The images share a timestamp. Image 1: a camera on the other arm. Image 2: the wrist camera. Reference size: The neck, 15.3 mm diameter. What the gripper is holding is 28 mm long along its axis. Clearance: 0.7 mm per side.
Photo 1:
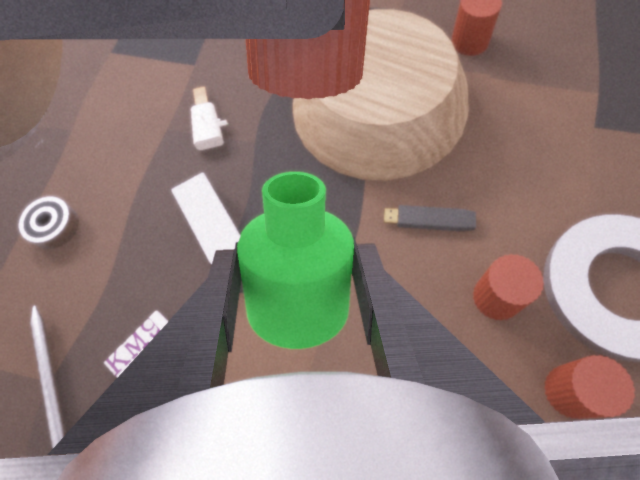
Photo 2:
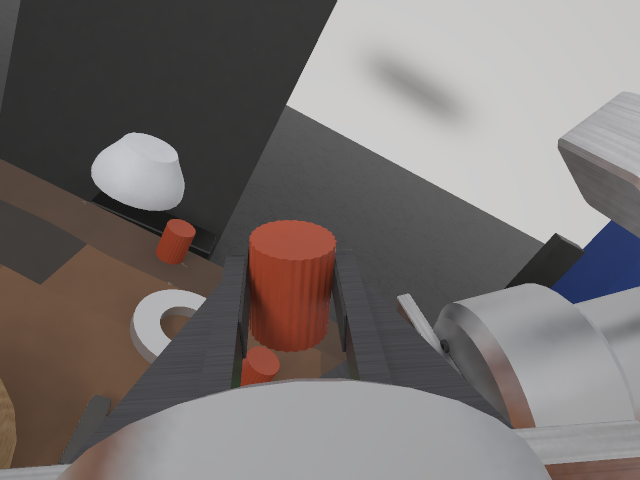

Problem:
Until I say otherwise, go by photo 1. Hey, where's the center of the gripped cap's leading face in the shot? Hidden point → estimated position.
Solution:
(305, 72)

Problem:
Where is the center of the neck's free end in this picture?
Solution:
(293, 188)

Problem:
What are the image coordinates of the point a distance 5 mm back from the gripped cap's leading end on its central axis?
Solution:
(305, 46)

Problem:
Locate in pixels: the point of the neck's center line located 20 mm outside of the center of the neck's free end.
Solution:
(291, 110)

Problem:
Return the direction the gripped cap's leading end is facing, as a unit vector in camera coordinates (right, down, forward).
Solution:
[-0.03, 0.72, 0.69]

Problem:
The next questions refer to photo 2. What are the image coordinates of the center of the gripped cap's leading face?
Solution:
(288, 325)

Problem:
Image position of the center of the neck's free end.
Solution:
(277, 408)

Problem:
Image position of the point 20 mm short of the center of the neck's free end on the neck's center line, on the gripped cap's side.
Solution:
(276, 360)

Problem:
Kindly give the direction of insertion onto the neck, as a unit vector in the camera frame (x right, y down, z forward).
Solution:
[-0.03, 0.87, 0.49]

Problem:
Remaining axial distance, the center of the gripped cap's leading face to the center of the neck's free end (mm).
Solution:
30 mm

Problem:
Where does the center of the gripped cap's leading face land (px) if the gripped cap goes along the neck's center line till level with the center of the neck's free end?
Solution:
(289, 399)

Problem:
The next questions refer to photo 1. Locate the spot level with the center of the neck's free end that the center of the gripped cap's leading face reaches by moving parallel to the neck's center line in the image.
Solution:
(307, 197)

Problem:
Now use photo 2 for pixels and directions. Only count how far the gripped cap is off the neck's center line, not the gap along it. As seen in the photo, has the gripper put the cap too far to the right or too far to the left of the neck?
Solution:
It has put it too far to the right.

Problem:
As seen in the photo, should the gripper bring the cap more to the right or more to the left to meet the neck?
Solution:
It should bring it more to the left.

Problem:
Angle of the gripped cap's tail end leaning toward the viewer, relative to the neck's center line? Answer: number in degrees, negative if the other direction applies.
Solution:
-1.5

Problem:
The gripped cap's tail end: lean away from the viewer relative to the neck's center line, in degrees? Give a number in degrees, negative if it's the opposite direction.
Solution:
+1.5

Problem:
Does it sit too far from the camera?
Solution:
Yes.

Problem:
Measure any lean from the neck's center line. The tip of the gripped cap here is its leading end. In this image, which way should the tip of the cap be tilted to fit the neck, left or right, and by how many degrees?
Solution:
Right, 2.4 degrees

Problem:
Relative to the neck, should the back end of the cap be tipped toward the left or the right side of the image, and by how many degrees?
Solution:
Toward the left side, 2.4 degrees

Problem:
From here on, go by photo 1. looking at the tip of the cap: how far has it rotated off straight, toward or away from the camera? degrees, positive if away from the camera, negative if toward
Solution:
+2.5°

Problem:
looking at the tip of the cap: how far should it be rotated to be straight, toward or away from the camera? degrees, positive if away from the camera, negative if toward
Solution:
-2.5°
